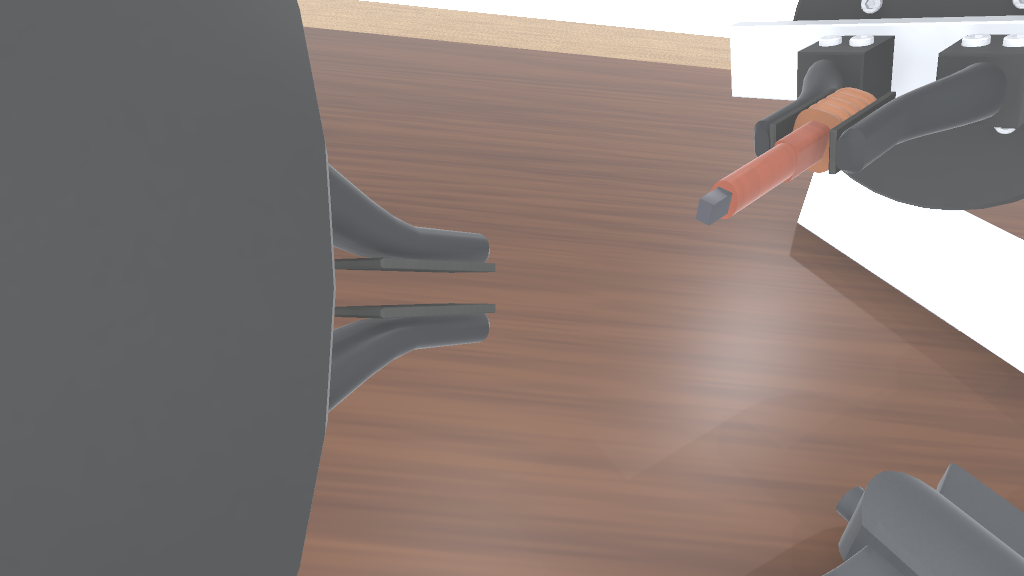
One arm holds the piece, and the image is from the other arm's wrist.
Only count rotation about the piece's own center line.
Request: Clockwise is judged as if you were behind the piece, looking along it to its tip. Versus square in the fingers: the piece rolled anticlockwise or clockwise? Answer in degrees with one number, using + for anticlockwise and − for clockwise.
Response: 16

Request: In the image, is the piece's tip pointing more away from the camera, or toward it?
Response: Toward

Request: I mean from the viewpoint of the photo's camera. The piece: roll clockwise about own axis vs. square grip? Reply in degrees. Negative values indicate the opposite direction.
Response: 16

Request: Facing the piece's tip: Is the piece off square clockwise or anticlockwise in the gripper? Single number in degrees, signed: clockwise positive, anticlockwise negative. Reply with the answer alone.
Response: 16
